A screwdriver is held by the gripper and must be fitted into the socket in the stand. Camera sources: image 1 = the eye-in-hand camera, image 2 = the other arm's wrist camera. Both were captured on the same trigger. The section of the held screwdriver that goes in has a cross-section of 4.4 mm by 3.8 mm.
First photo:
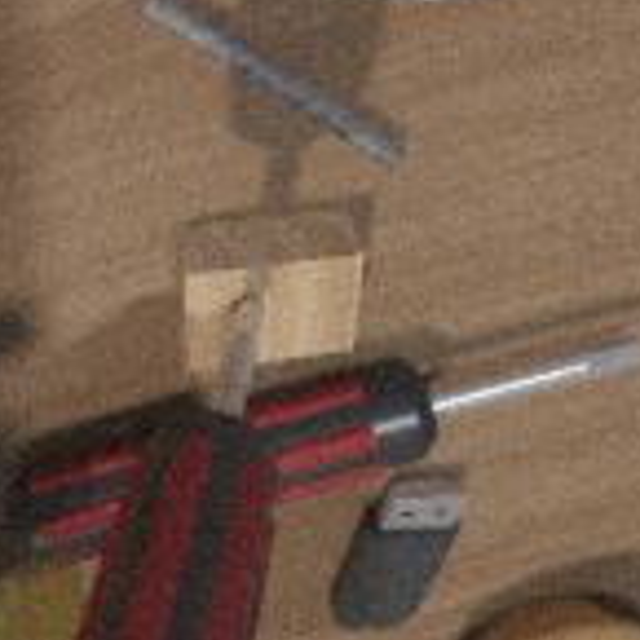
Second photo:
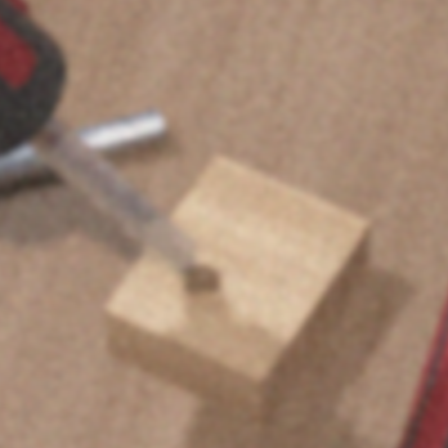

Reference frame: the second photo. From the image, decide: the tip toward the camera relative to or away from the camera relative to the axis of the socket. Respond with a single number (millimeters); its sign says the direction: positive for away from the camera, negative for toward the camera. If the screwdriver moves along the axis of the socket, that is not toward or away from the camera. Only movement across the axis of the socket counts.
1
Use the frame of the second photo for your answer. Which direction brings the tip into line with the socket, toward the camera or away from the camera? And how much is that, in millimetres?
toward, 1 mm
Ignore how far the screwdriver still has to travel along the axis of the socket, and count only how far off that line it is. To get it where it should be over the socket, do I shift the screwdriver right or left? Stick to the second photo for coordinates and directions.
right
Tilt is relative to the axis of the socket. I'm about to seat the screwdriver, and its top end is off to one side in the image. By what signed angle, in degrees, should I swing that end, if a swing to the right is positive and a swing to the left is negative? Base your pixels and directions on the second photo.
26°
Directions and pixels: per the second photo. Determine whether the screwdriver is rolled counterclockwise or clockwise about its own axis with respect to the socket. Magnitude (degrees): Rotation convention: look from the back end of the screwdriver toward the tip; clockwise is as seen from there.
Can't tell exactly from this view: probably between 16° clockwise and 17° counterclockwise. I'd look again from closer, or from another side.
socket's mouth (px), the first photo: (246, 306)
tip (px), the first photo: (251, 310)
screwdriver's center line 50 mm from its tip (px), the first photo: (196, 523)
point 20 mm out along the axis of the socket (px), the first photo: (277, 416)
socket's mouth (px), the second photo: (203, 281)
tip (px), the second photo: (182, 255)
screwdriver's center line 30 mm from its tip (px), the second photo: (44, 133)
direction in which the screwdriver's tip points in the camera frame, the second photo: [0.46, 0.49, 0.74]
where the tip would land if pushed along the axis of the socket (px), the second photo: (184, 272)
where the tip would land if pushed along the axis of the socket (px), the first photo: (247, 294)
